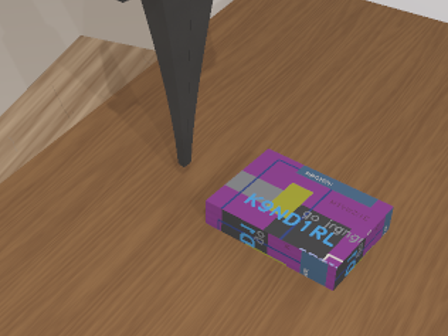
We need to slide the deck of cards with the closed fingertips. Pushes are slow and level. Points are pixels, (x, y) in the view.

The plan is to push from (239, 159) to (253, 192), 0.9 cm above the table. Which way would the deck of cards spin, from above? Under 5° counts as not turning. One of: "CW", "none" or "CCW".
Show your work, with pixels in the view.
In the view, it goes mostly down.
The center of mass is at (298, 214).
The push's line passes left of the center of mass.
Pushing down, left of the center of mass, turns it counterclockwise.
Answer: CCW
